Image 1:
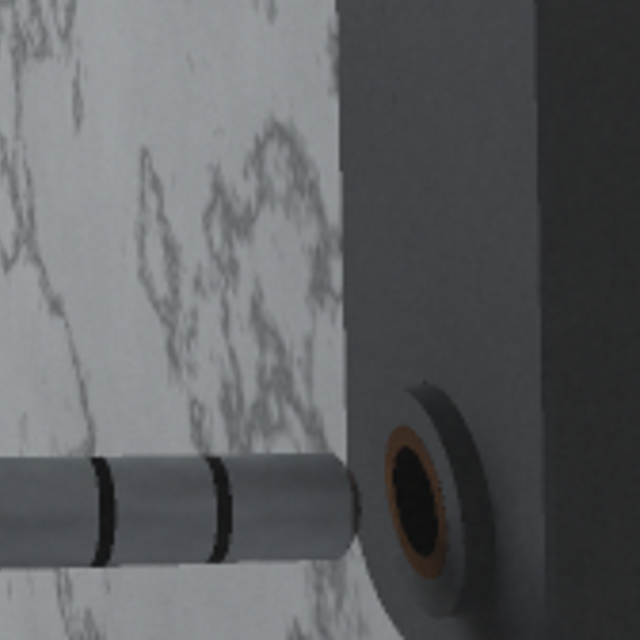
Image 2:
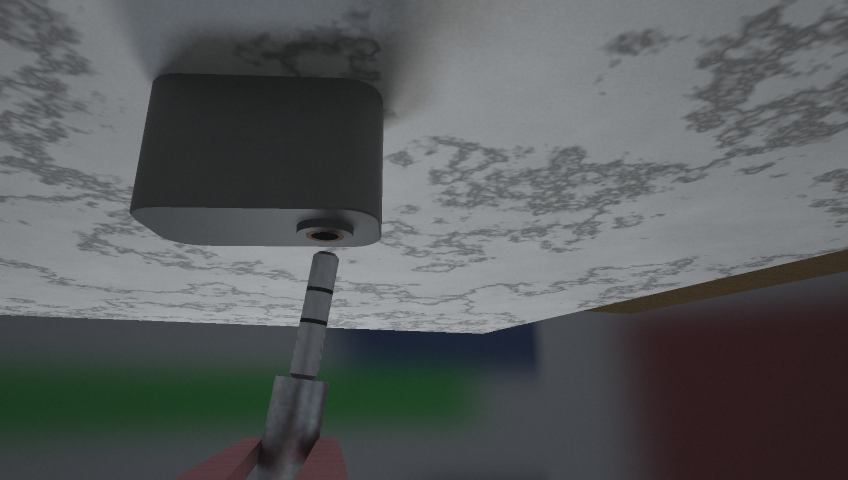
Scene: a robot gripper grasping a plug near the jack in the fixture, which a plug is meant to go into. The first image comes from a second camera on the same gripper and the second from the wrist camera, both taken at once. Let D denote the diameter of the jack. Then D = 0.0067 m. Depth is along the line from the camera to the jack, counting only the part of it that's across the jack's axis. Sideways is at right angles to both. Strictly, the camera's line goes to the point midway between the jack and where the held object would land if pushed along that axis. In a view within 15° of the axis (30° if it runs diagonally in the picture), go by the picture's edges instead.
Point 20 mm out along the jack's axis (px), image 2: [320, 317]
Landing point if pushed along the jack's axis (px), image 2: [327, 238]
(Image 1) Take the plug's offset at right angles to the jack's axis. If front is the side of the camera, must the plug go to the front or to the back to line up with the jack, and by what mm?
To the front, 2 mm.
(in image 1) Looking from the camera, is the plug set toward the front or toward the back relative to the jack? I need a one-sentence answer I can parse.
It is set toward the back.
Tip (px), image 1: [347, 505]
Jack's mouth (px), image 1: [415, 501]
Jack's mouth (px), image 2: [325, 236]
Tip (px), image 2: [327, 253]
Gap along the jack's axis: 4 mm
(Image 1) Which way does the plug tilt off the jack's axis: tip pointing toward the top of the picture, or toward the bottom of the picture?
Down
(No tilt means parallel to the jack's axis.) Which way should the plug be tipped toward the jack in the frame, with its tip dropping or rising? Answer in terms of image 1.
rising
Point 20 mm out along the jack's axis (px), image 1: [115, 554]
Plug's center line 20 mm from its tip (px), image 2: [311, 335]
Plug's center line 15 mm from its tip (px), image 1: [124, 510]
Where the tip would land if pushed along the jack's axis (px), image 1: [403, 495]
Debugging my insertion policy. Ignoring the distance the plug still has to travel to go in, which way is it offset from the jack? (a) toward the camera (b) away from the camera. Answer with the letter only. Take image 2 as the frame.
b
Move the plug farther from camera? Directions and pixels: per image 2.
No
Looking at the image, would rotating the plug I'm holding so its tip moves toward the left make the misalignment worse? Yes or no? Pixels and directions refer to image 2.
No
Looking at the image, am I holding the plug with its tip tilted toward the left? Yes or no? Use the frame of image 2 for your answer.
No
